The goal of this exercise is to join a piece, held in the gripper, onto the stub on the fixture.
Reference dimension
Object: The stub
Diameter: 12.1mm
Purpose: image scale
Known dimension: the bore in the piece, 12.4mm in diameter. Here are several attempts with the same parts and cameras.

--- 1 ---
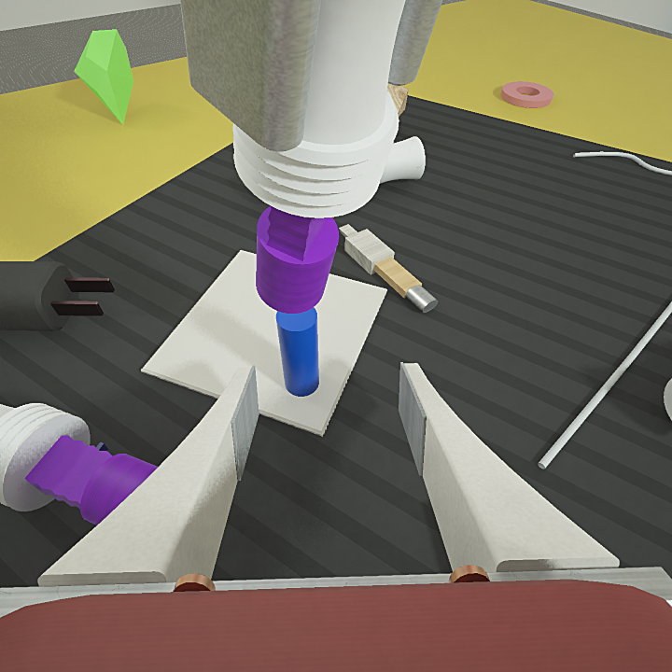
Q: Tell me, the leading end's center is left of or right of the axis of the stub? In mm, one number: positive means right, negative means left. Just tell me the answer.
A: -1.0
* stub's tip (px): (296, 315)
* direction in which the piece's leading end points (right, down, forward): [-0.18, 0.45, 0.88]

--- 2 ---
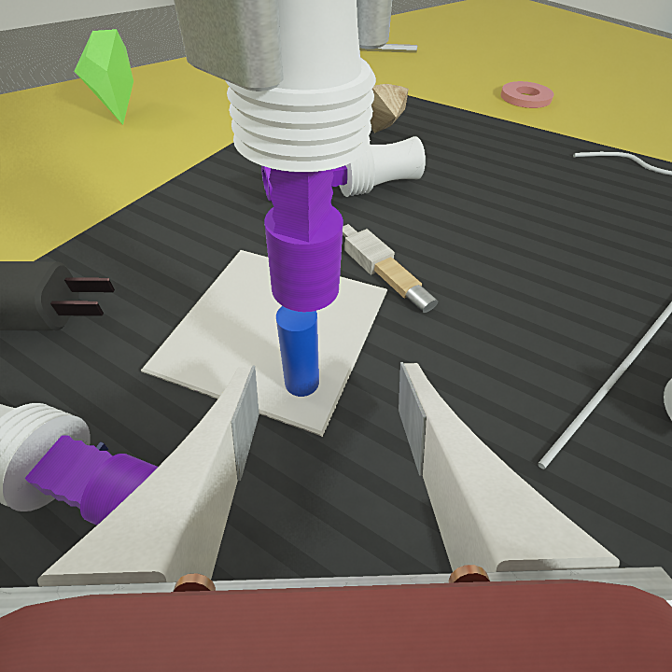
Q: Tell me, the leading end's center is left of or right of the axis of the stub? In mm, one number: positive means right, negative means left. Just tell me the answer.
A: 2.9
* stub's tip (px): (296, 315)
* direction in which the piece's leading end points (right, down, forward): [-0.04, 0.65, 0.76]

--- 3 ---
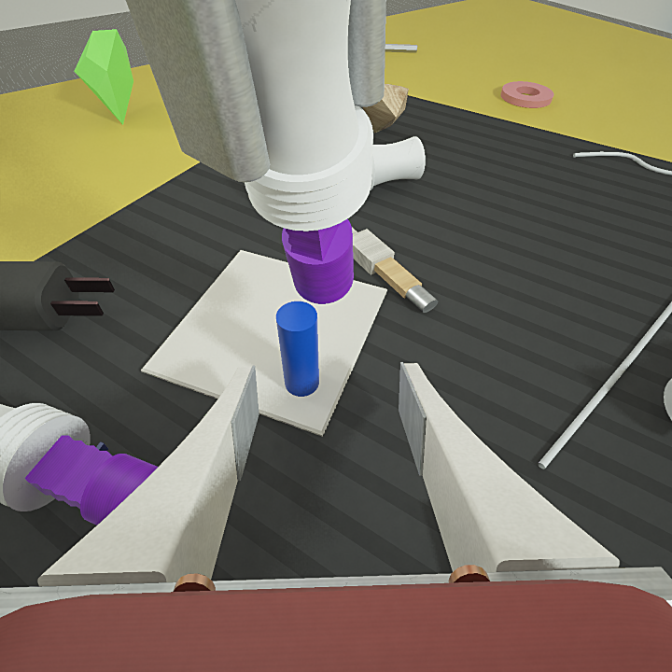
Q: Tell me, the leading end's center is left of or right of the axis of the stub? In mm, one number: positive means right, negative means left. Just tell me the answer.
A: 8.3
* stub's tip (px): (296, 315)
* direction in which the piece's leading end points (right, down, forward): [0.05, 0.40, 0.92]

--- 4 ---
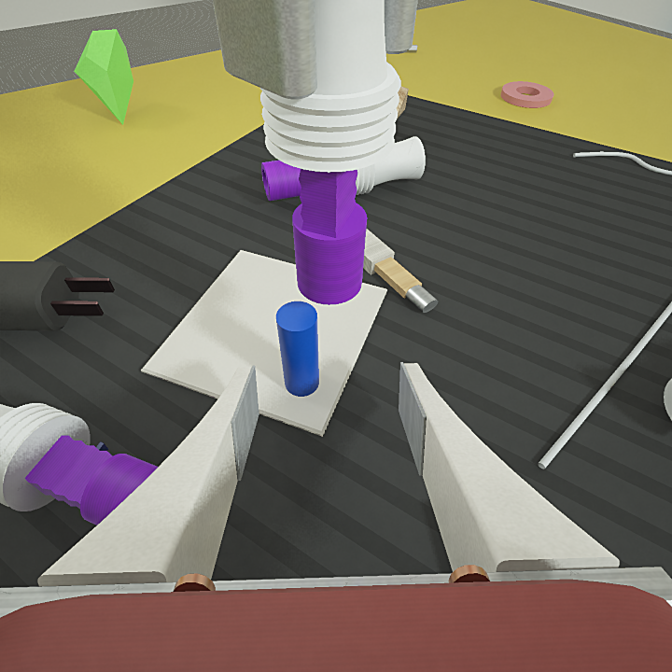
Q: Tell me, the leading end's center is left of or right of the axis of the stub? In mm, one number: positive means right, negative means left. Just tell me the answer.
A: 9.7
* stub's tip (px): (296, 315)
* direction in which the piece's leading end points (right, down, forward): [-0.01, 0.64, 0.76]

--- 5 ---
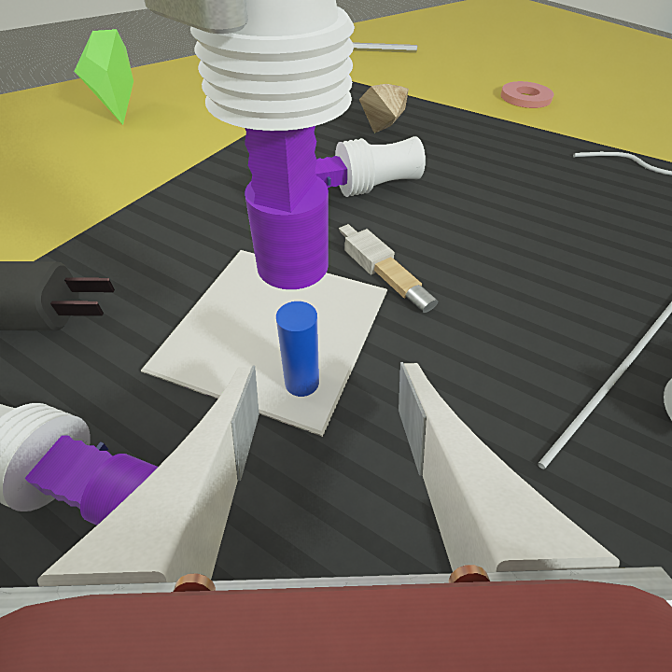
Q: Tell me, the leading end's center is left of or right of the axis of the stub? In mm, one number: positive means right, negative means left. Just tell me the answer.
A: 0.0
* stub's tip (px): (296, 315)
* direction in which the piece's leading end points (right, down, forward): [-0.01, 0.65, 0.76]

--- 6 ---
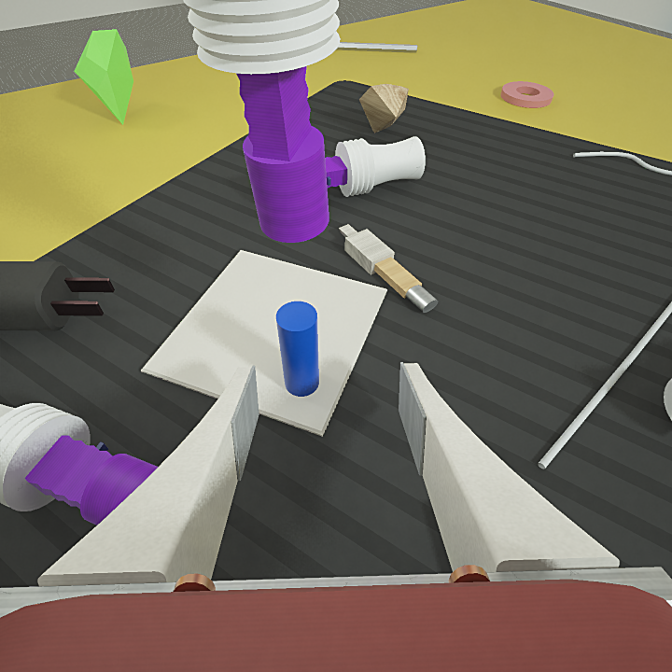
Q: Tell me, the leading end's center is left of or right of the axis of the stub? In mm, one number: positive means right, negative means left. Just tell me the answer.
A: 1.4
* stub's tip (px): (296, 315)
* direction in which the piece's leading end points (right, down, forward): [0.04, 0.61, 0.79]

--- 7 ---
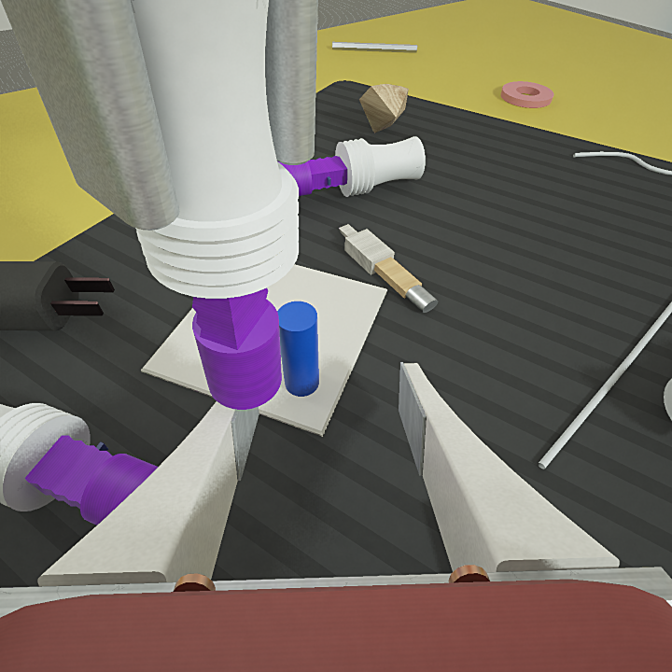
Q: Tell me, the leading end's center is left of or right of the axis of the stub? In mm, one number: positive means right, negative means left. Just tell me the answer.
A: -16.0
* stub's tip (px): (296, 315)
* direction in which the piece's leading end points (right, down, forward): [-0.06, 0.66, 0.75]

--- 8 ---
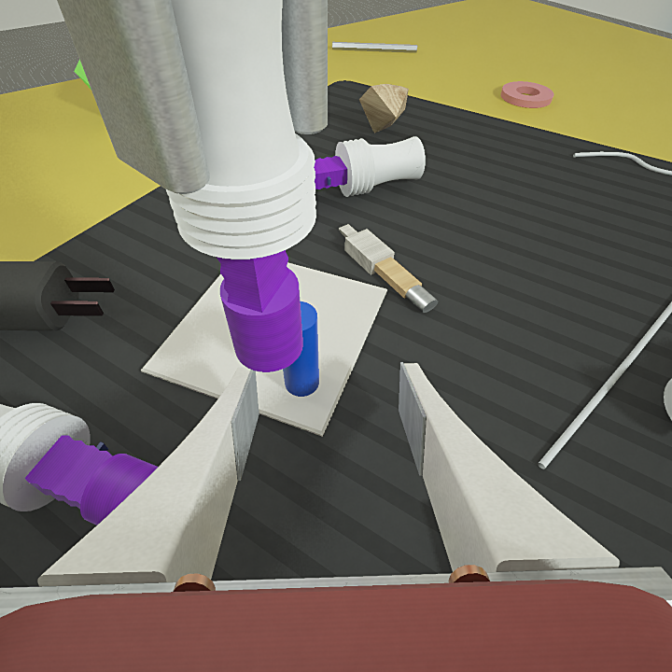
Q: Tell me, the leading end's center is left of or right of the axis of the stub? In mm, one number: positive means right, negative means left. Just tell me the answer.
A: -8.5
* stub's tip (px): (296, 315)
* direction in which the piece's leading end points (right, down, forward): [-0.01, 0.65, 0.76]
